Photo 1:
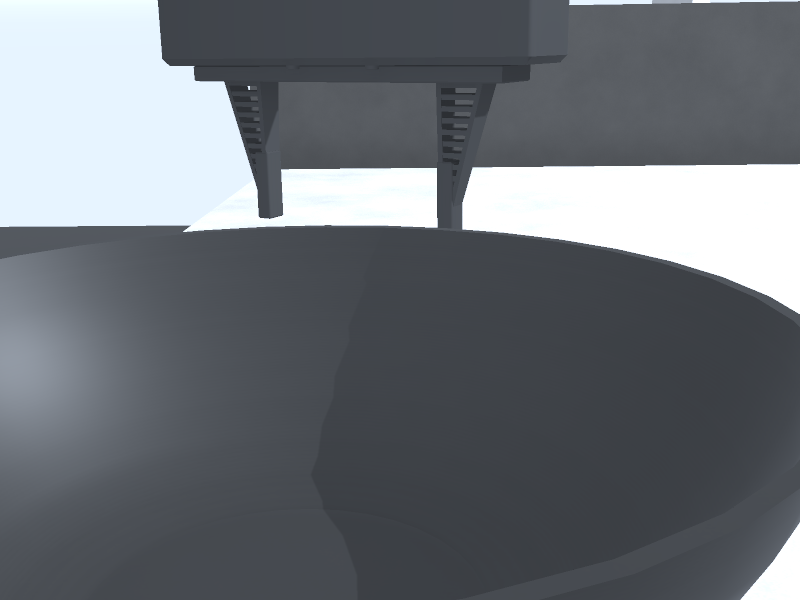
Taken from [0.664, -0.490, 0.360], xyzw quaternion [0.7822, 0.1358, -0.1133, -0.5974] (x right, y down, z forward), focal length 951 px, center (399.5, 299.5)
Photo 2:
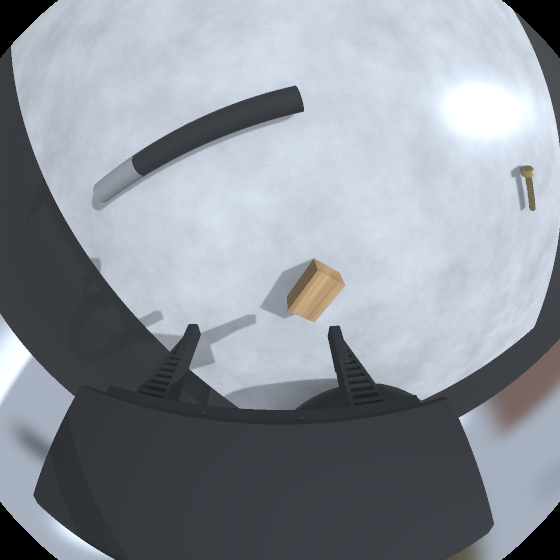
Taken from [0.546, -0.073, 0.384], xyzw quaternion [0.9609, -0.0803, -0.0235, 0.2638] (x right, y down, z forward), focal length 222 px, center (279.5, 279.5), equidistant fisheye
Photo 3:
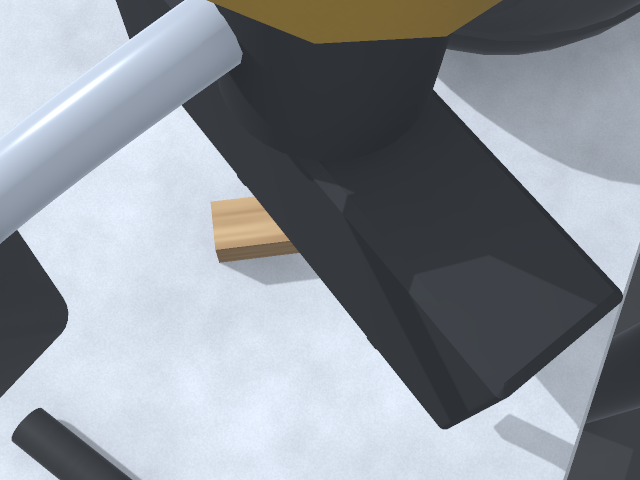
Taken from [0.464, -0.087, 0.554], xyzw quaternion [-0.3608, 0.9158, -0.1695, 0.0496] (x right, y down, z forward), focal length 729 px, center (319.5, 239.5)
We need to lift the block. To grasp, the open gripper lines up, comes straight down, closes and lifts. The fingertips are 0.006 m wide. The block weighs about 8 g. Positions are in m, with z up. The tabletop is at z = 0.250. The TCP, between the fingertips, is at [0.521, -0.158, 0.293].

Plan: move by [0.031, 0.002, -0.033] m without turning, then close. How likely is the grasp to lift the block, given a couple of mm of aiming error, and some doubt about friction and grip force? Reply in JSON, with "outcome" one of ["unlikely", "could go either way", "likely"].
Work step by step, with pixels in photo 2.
Open fingertips: [255, 288] and [363, 288]
Their height above the table: 0.010 m
Way in: clear.
The fingers overlap it by 0.007 m from their tips.
Width at the pads: 0.027 m
Once gripped, the pads press on it about 10° from head-on.
Weight: about 8 g
Center of mass: [314, 291], 0.003 m horizontally from the middle of where it's gripped
The pads can hold that.
Answer: {"outcome": "likely"}

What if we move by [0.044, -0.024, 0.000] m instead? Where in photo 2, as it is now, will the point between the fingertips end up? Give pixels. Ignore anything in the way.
[340, 349]

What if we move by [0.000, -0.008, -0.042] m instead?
[268, 299]

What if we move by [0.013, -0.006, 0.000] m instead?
[287, 336]

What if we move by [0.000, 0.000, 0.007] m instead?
[261, 340]

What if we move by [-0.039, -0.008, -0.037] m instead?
[218, 310]

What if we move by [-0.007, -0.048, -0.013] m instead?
[268, 365]
